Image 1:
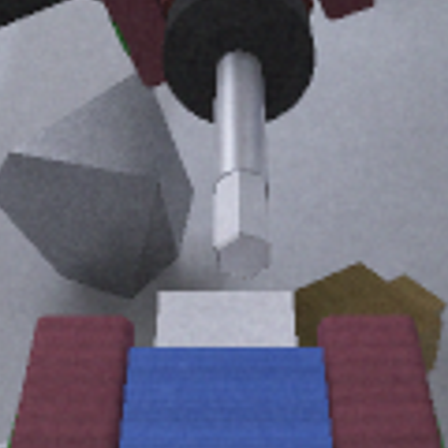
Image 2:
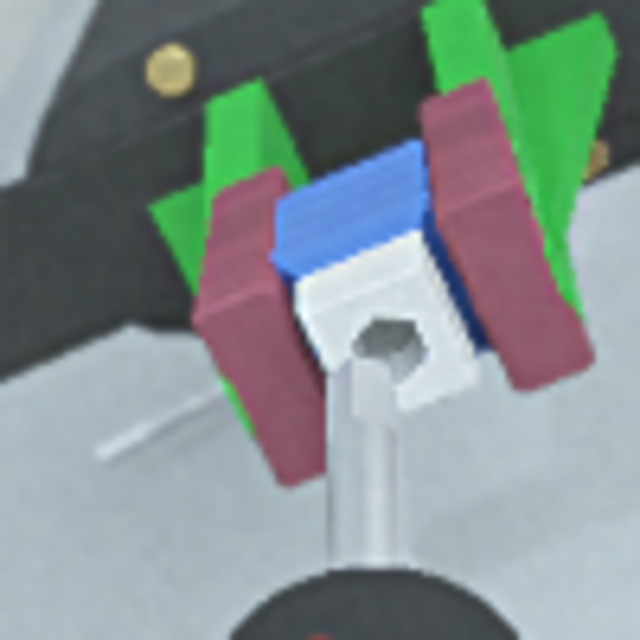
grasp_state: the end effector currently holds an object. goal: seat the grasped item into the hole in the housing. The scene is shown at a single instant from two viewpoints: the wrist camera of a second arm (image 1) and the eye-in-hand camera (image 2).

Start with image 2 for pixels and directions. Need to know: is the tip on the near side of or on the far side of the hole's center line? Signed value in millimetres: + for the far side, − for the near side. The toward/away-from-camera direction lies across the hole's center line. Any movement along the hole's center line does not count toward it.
-1
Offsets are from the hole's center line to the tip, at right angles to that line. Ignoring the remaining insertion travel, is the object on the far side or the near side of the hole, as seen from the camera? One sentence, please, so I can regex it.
It is on the near side.
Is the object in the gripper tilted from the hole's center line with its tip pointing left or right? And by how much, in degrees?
0°
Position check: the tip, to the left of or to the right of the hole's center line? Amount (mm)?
Left, 2 mm
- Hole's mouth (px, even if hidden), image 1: [226, 343]
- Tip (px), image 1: [243, 258]
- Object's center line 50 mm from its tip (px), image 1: [237, 15]
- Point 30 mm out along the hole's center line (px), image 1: [226, 145]
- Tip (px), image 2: [362, 385]
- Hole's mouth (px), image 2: [389, 351]
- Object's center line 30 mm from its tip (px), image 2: [370, 628]
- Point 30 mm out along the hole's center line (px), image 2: [403, 567]
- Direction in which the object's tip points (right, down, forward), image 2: [0.00, -0.52, 0.85]
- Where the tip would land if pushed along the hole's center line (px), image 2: [360, 335]
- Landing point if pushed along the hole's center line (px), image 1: [244, 322]
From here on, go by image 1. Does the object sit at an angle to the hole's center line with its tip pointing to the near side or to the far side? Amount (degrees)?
0°
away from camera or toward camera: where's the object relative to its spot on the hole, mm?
toward camera, 2 mm
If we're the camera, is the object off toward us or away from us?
toward us
